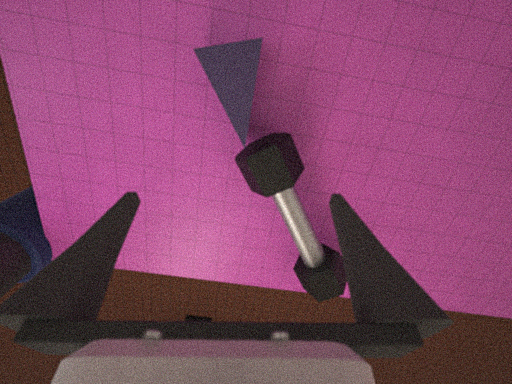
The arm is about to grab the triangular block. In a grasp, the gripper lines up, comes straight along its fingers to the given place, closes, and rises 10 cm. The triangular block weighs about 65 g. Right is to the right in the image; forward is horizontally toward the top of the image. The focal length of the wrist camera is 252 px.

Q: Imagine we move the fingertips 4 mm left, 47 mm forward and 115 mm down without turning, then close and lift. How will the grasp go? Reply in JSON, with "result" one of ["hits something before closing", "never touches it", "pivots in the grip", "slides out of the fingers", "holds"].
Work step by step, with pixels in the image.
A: Open fingertips: (182, 78) and (295, 79)
Their height above the table: 15 mm
Way in: clear.
The fingers overlap it by 29 mm from their tips.
Width at the pads: 34 mm
Once gripped, the pads press on it about 20° from head-on.
Weight: about 65 g
Center of mass: (236, 81)
The pads can hold that.
Answer: {"result": "holds"}
